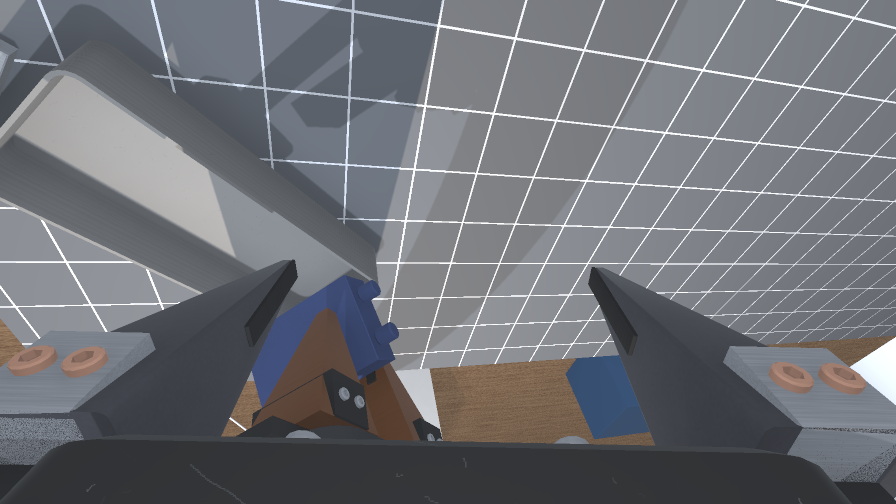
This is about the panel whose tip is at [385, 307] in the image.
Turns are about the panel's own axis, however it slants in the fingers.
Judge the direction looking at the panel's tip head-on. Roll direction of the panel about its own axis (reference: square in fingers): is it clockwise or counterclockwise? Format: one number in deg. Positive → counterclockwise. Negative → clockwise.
25
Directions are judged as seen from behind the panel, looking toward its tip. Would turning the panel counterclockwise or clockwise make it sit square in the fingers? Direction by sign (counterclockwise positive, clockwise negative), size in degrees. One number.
25
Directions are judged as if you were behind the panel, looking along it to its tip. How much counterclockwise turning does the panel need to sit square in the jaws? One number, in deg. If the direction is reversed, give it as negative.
25
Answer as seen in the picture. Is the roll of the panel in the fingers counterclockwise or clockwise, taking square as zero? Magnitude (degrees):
counterclockwise, 25 degrees
